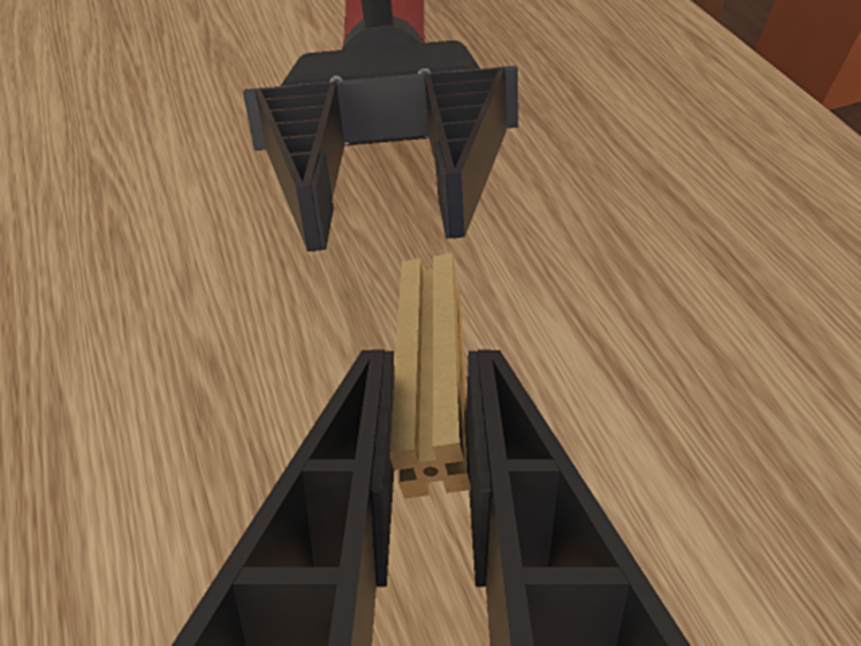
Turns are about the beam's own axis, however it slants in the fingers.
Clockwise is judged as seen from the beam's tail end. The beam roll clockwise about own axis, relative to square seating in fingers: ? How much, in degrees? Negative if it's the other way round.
-12
